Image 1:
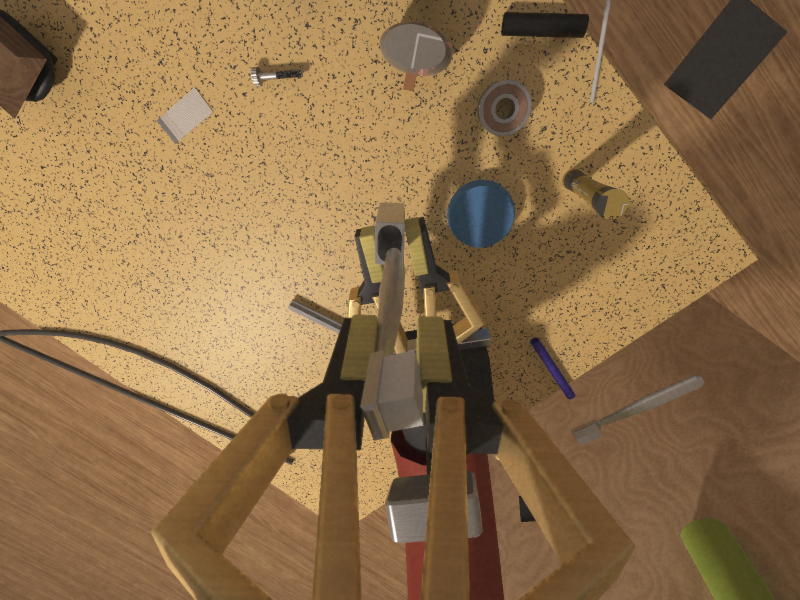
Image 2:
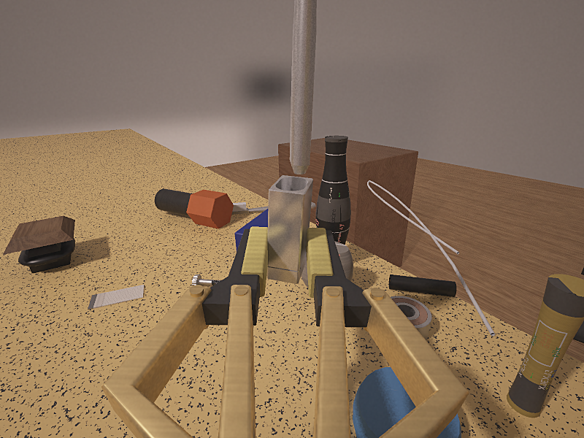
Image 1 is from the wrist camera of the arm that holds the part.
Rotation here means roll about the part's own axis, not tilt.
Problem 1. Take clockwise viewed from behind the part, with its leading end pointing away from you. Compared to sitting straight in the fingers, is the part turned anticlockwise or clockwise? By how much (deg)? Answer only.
17° anticlockwise
